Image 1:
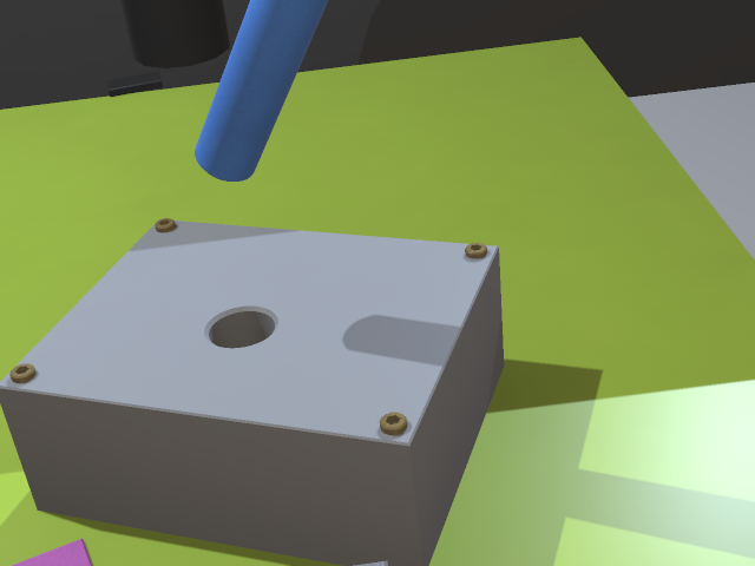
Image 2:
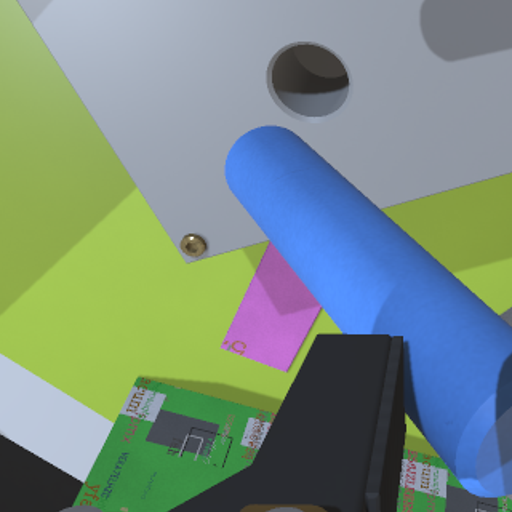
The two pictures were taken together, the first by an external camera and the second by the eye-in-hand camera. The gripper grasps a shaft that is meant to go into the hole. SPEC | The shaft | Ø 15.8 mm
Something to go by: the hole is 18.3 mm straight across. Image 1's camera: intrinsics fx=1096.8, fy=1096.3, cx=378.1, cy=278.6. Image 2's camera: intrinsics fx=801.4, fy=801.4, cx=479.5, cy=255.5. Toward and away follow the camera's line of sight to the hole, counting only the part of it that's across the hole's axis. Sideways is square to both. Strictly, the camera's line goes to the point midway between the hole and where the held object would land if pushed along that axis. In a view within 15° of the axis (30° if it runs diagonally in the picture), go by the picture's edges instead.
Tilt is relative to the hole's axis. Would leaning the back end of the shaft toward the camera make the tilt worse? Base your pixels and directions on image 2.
Yes
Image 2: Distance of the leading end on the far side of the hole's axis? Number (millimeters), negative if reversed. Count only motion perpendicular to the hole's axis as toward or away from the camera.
-4
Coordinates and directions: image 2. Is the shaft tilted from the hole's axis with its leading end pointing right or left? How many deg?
left, 24.4°
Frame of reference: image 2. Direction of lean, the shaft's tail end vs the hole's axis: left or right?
right
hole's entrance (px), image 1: [241, 326]
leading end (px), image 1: [223, 163]
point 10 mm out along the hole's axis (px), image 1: [235, 295]
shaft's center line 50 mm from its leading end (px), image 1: [287, 3]
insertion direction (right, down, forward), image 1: [0.09, 0.85, 0.52]
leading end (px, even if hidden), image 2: [265, 164]
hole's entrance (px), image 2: [309, 83]
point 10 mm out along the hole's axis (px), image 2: [302, 100]
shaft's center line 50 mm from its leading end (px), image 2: [380, 286]
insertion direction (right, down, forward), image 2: [0.00, -0.57, 0.82]
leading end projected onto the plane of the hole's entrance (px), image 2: [310, 67]
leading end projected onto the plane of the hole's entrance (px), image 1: [252, 319]
